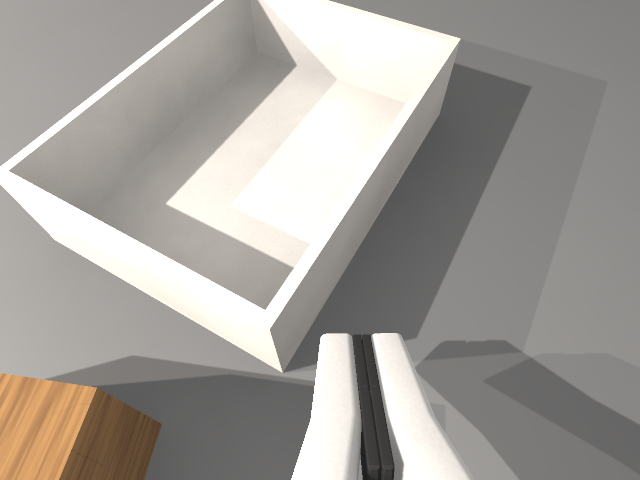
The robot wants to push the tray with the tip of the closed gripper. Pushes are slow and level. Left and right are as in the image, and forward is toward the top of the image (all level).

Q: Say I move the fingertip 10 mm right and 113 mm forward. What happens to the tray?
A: It slides, and turns counterclockwise by about 15° (seen from above).

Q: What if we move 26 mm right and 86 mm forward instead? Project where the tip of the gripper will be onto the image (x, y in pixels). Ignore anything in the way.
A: [417, 131]

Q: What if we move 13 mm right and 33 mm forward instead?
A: [396, 248]

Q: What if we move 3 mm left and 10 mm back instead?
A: [350, 391]

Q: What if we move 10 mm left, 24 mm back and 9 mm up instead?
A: [323, 445]

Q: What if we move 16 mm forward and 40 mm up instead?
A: [369, 218]

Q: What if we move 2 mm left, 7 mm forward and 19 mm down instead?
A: [350, 351]
